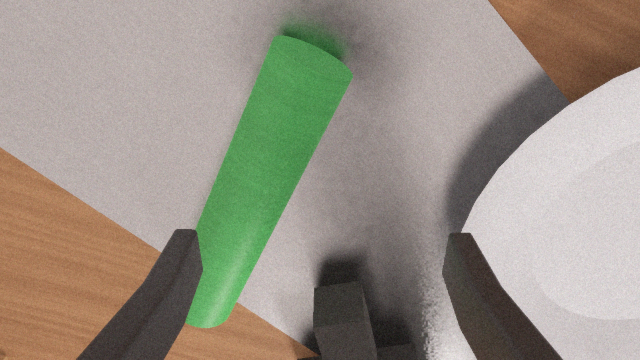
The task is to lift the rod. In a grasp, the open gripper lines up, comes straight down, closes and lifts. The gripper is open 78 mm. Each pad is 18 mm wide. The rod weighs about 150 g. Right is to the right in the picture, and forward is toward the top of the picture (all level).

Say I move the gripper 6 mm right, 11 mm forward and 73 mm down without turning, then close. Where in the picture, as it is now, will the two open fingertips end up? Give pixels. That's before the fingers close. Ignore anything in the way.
(250, 127) and (425, 129)

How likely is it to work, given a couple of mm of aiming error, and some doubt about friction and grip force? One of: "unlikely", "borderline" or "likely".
unlikely
